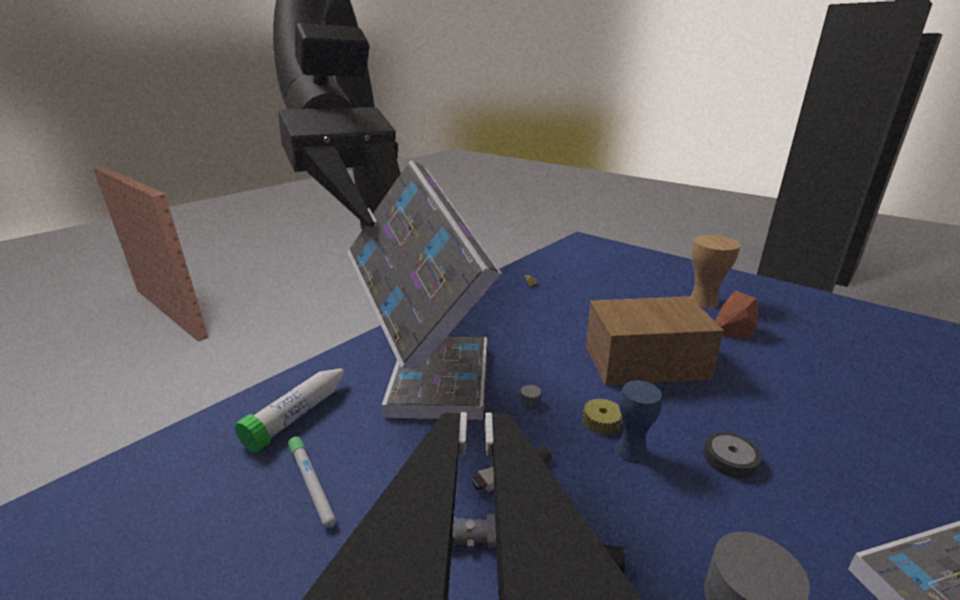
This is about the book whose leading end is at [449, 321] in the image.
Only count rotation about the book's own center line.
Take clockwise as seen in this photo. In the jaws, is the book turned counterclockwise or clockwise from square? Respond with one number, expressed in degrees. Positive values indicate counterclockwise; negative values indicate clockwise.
-30
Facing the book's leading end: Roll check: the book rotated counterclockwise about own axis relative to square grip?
no
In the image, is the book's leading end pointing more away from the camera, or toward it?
toward
